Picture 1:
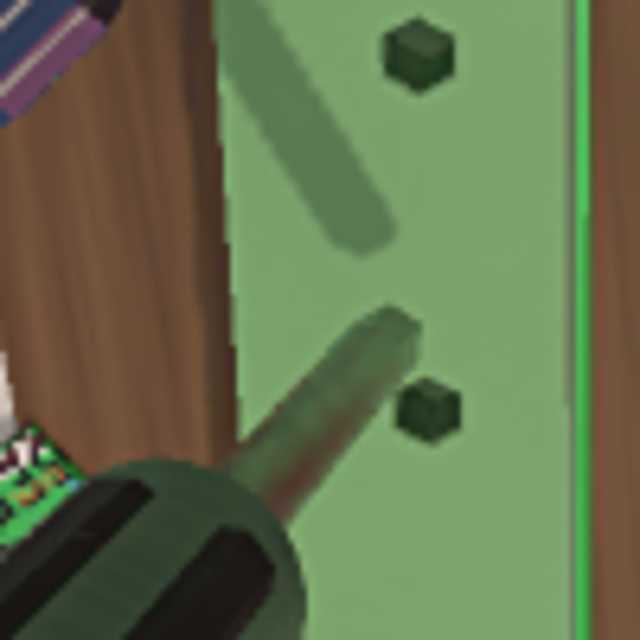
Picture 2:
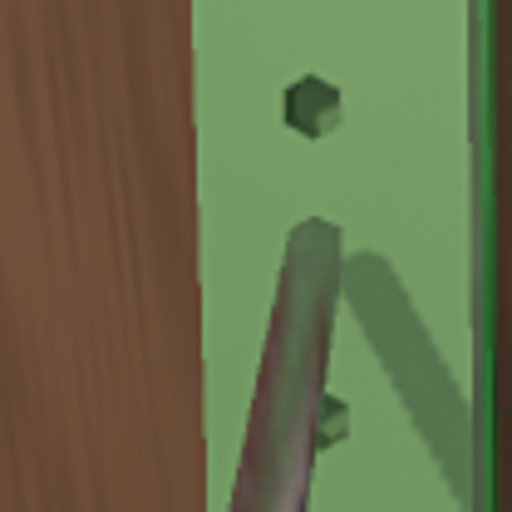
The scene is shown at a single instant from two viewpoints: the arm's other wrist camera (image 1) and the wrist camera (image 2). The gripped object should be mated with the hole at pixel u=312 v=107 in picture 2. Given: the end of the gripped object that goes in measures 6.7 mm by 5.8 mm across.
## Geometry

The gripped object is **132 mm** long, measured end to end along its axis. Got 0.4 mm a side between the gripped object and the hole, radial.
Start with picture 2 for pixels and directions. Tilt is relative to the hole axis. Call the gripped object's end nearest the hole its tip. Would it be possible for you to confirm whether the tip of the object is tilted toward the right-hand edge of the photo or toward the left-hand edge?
It is tilted toward the left-hand edge.
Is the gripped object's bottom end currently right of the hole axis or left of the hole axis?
Right
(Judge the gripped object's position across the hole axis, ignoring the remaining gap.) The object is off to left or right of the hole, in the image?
Right
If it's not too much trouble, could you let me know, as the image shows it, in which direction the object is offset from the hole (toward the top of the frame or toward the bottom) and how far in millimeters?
Toward the bottom of the frame, 14.4 mm
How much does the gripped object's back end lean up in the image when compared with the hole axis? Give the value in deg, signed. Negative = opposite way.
-18
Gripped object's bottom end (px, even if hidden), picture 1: (390, 338)
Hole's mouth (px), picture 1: (427, 411)
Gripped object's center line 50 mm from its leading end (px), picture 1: (249, 501)
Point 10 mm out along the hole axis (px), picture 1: (415, 470)
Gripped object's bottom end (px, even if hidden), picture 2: (316, 240)
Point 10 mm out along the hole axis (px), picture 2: (297, 113)
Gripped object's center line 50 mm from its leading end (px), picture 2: (274, 476)
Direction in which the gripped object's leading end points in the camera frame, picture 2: [-0.12, -0.42, 0.90]
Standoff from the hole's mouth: 10.3 mm
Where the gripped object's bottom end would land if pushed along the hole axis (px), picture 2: (331, 228)
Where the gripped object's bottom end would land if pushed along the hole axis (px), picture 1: (403, 281)
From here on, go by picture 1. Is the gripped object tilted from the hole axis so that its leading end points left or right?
Right
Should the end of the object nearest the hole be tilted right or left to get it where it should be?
left
